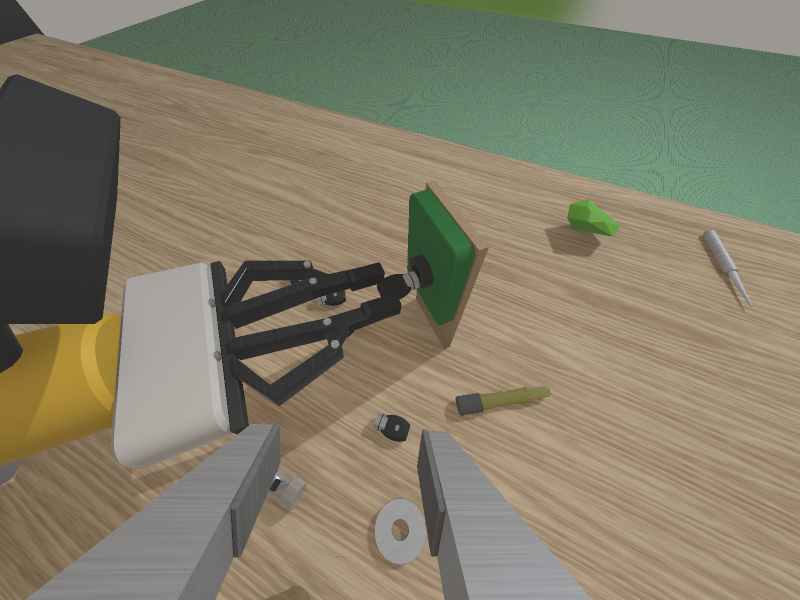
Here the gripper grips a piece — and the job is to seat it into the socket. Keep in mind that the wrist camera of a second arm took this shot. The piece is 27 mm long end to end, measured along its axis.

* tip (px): (415, 279)
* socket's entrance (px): (416, 273)
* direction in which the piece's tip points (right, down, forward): [0.91, -0.37, 0.21]
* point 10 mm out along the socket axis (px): (403, 278)
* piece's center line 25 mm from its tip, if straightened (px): (382, 291)
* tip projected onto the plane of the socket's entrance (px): (417, 278)
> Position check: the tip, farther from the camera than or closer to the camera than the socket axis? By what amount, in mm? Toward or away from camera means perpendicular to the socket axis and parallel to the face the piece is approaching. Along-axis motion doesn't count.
Hard to tell from this view: probably between 2.0 mm closer and 8.0 mm farther. A closer look or another angle would help.
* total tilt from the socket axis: 1.0°
